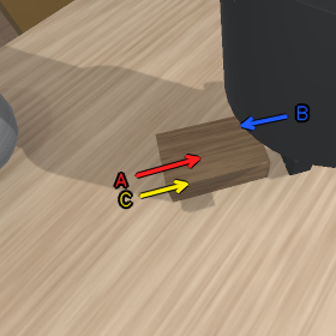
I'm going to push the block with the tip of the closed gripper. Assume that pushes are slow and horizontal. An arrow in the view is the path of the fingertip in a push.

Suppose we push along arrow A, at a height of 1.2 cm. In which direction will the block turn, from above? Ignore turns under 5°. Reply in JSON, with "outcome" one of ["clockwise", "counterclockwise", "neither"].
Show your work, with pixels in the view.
The push goes from [137, 175] to [197, 158].
In the view, it goes mostly right.
The center of mass is at [212, 156].
The push's line passes through the center of mass.
Pushing right, through the center of mass, slides it with almost no turn.
Answer: {"outcome": "neither"}
